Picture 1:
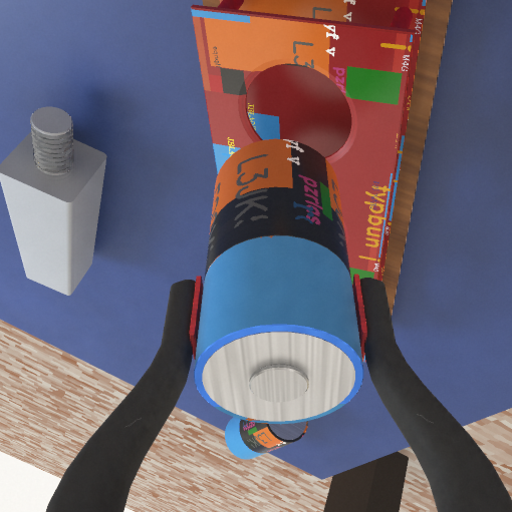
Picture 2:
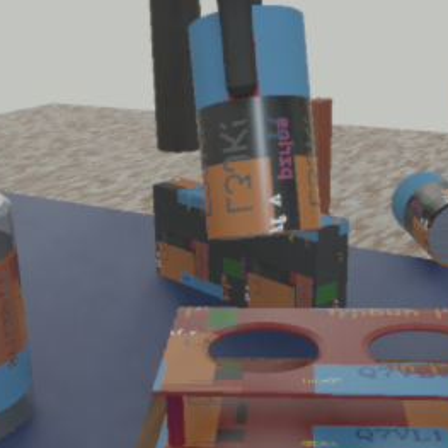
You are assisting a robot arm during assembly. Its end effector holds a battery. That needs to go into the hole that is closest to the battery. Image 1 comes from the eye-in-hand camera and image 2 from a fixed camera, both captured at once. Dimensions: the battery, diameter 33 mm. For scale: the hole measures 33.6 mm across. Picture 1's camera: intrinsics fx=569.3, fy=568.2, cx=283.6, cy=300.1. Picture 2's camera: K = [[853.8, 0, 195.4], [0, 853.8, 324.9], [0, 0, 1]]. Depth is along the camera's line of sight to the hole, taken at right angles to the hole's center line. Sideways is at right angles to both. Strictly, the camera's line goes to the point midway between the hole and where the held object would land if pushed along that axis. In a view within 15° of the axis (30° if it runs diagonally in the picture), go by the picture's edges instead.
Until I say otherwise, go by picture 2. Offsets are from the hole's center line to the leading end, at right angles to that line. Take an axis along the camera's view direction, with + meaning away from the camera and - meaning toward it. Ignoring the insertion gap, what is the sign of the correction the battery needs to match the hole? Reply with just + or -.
-
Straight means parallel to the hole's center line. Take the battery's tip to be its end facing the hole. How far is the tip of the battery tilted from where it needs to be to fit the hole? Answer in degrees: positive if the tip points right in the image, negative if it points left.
+5°
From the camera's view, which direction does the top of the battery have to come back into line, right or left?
Right
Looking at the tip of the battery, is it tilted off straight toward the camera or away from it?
Toward
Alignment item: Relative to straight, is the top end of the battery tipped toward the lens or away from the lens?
The top end is tipped 18° away from the lens.
